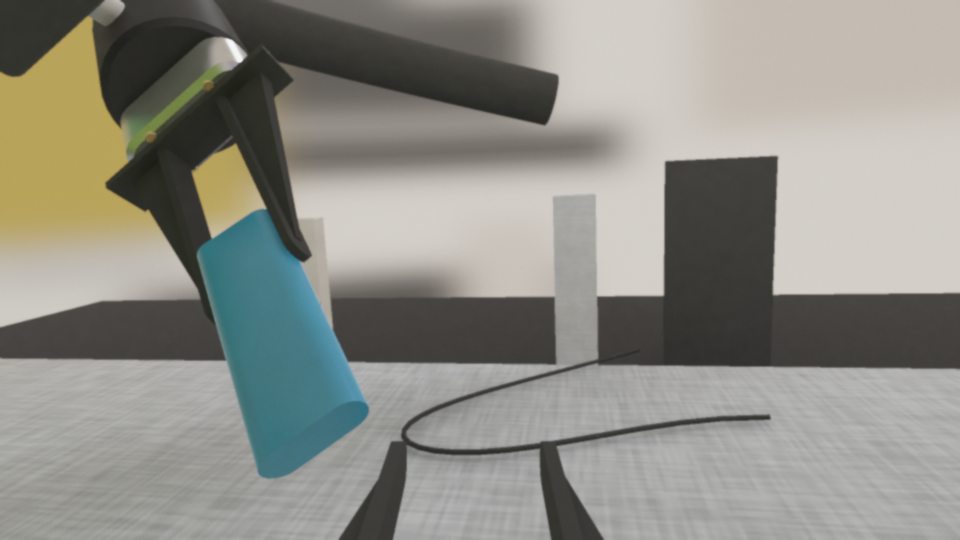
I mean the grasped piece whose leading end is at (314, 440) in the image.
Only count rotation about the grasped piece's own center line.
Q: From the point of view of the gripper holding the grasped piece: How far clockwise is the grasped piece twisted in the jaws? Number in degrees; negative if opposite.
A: -9
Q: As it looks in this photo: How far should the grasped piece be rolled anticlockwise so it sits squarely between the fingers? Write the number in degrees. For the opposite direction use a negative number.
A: 9
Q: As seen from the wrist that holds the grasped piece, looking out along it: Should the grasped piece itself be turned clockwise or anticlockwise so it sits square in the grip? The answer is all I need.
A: Clockwise
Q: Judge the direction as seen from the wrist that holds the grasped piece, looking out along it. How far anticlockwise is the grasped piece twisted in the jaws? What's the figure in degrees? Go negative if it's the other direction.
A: 9
